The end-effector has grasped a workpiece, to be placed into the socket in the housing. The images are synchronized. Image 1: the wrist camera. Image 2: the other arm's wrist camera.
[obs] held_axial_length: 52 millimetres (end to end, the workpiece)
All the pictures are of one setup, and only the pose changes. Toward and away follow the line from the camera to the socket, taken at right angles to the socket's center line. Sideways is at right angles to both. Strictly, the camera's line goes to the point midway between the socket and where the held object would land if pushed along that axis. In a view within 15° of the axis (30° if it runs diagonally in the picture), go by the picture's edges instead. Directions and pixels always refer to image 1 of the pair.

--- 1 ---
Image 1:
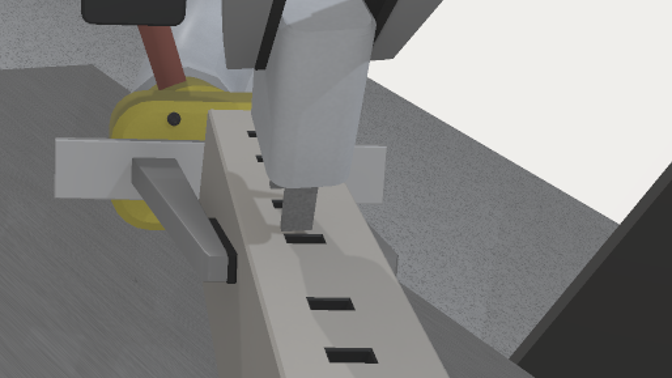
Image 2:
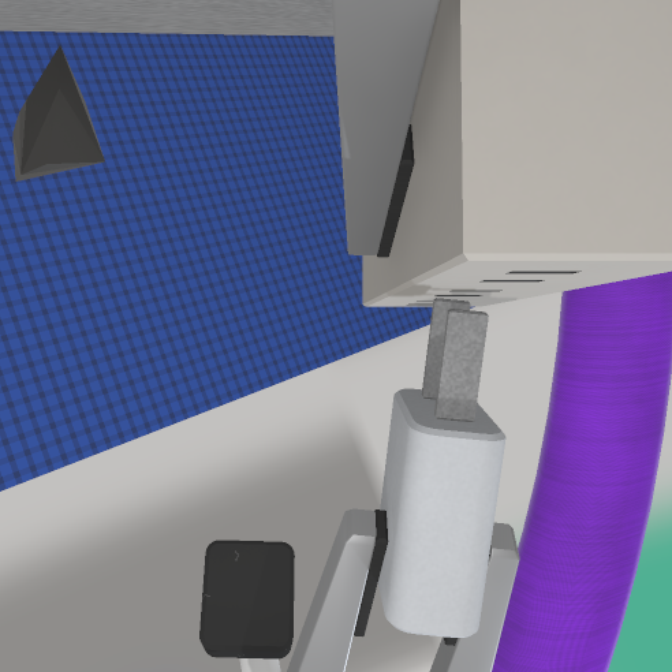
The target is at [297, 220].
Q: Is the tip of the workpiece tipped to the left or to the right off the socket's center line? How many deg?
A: Right, 2°
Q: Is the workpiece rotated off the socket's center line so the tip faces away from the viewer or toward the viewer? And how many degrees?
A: Away, 12°
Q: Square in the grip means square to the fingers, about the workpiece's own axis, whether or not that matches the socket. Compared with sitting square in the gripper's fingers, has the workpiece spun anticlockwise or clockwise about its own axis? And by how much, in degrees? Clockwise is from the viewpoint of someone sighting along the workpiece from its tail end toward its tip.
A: 0°
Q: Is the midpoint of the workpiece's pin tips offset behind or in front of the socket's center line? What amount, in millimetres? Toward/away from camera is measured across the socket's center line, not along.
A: Behind, 1.3 mm
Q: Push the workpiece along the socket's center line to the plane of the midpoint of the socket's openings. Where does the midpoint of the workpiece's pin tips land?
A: [288, 215]

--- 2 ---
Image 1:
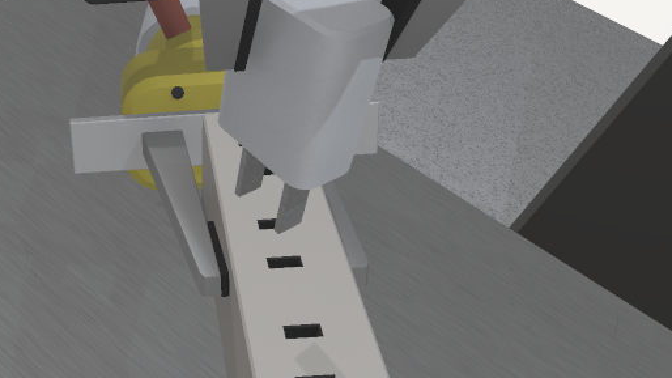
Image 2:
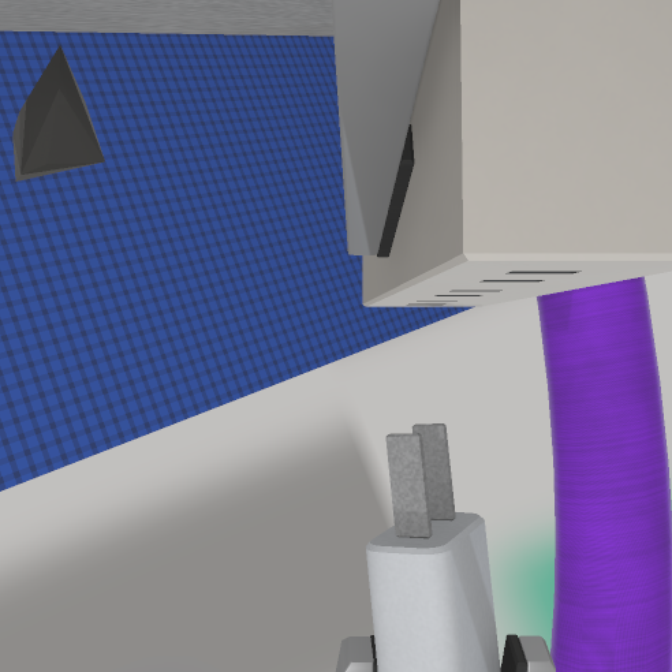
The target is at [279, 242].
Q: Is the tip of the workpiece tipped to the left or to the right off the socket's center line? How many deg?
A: Left, 5°
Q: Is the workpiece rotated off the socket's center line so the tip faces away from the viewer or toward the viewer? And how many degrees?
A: Toward, 2°
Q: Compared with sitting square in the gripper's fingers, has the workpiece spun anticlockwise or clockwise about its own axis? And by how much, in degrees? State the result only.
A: Anticlockwise, 31°
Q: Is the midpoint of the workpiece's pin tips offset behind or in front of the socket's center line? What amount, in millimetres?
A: In front, 13.1 mm
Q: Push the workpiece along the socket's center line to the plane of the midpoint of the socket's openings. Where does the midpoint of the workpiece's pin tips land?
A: [260, 281]

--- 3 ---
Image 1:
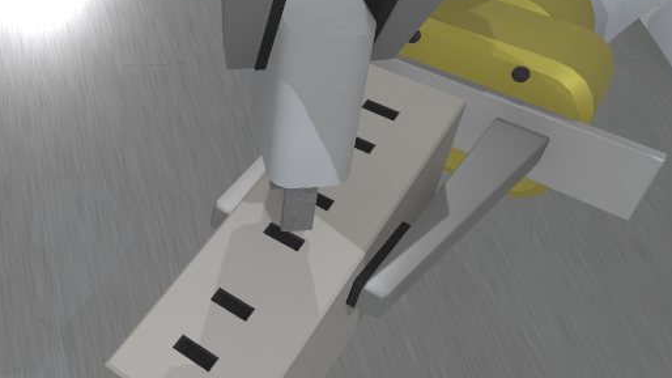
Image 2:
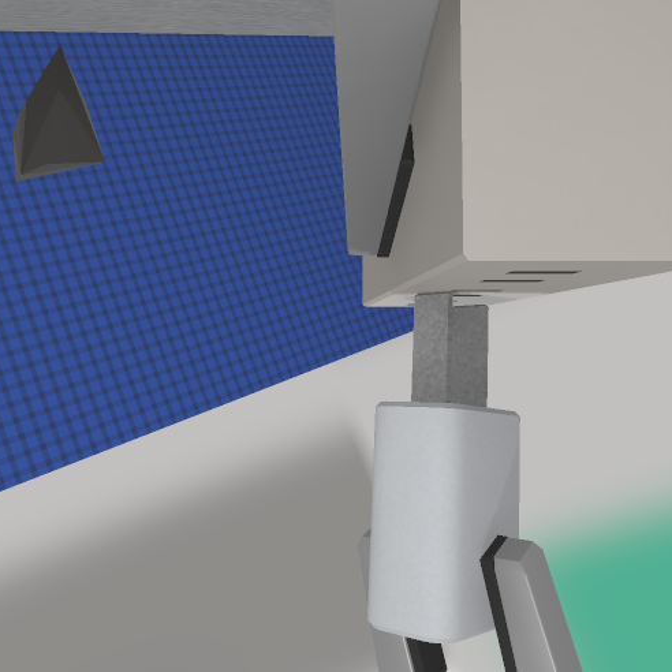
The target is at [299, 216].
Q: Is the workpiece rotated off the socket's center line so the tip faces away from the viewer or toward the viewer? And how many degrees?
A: Toward, 7°
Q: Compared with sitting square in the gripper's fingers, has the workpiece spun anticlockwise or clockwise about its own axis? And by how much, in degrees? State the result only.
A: 0°
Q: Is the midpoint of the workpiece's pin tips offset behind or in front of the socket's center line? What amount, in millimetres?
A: Behind, 1.1 mm
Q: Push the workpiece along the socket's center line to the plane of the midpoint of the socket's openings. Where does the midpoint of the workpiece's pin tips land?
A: [289, 210]

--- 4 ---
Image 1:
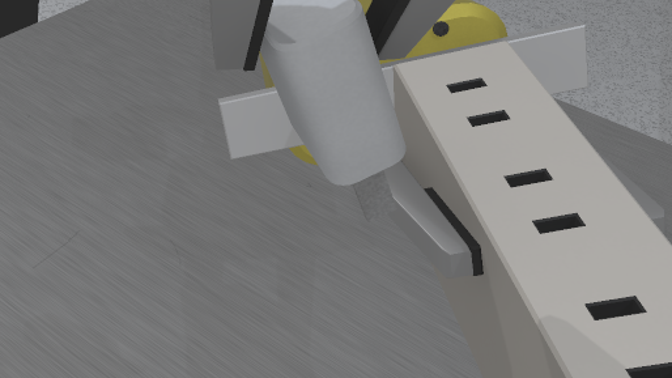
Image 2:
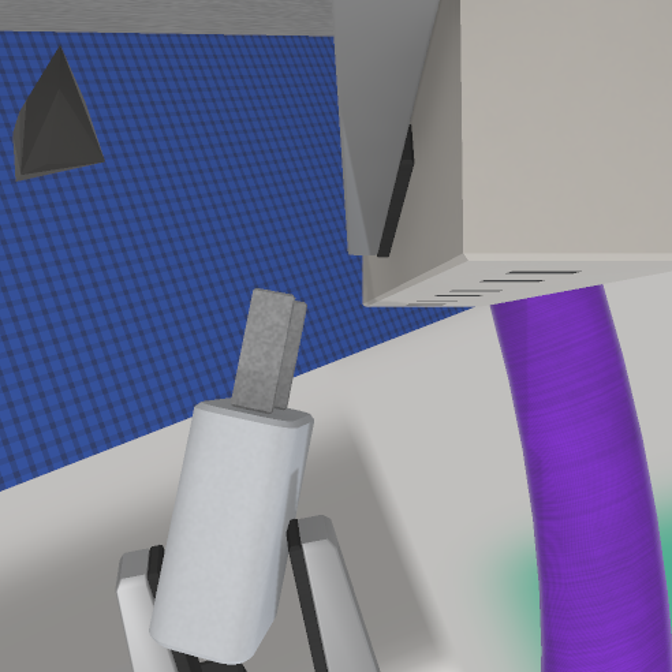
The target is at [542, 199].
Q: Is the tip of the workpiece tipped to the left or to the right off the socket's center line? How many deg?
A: Right, 11°
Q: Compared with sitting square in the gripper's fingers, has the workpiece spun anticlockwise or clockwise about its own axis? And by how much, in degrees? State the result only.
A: Anticlockwise, 10°
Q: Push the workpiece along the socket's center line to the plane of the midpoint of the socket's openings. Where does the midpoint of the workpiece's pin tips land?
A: [367, 198]

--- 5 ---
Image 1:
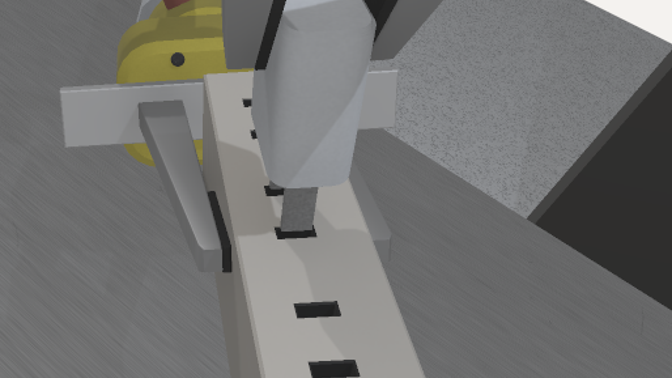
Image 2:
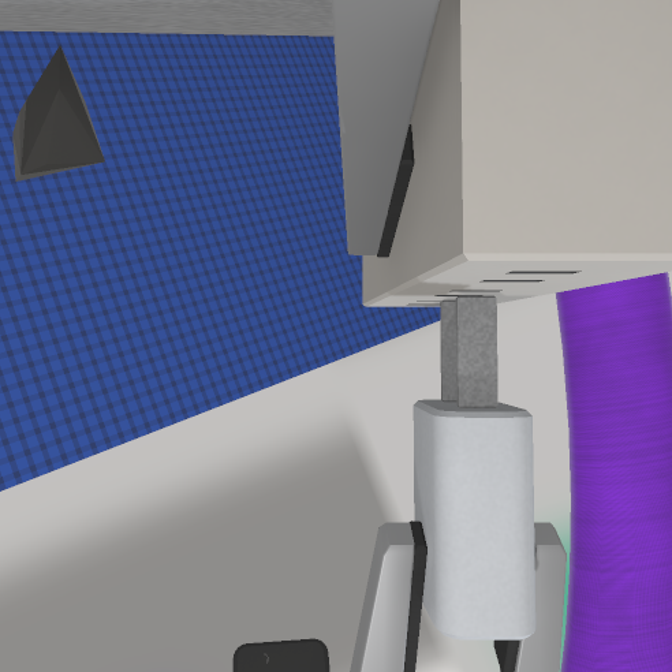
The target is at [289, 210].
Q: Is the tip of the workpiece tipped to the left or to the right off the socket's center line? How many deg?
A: 0°
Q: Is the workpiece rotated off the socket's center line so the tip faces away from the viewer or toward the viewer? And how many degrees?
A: 0°
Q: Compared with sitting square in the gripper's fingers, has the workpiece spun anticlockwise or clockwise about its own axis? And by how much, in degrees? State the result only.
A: 0°
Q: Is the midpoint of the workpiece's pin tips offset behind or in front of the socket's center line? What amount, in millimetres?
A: 0.0 mm
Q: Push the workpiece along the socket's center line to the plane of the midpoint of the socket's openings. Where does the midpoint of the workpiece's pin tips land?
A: [289, 210]

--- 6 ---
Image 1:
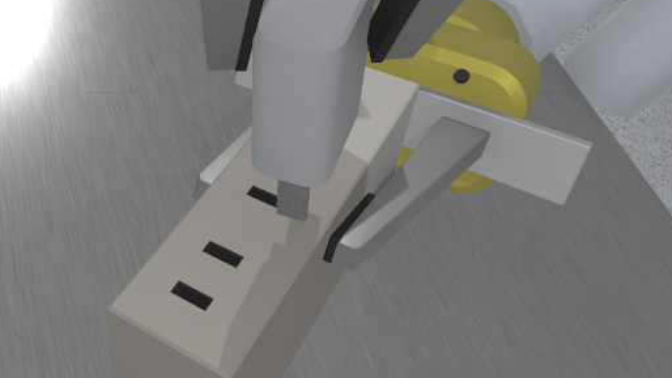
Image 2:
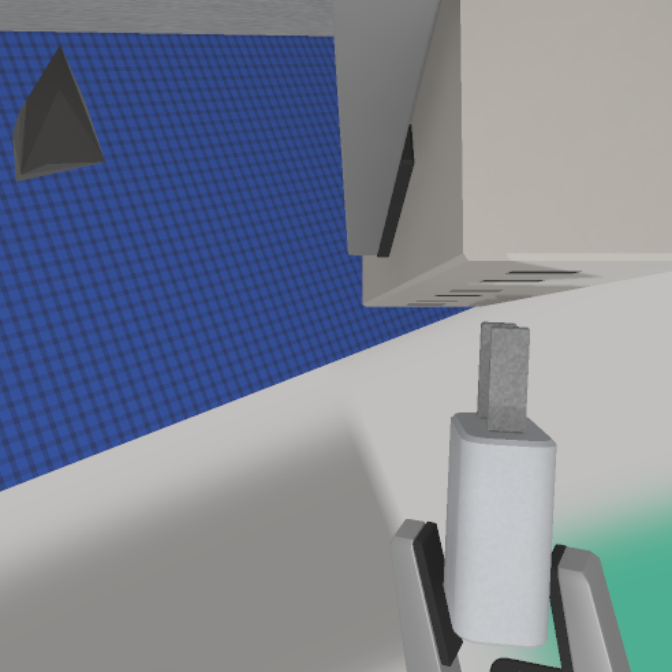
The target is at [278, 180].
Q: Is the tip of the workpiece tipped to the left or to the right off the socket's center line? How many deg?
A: Right, 4°
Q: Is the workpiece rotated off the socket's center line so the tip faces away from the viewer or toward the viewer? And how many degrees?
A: Away, 4°
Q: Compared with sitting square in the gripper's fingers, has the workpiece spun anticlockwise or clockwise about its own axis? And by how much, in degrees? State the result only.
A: Clockwise, 30°
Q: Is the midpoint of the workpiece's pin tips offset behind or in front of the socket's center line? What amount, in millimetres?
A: In front, 8.6 mm
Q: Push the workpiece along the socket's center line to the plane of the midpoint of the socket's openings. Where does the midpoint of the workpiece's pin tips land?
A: [298, 211]
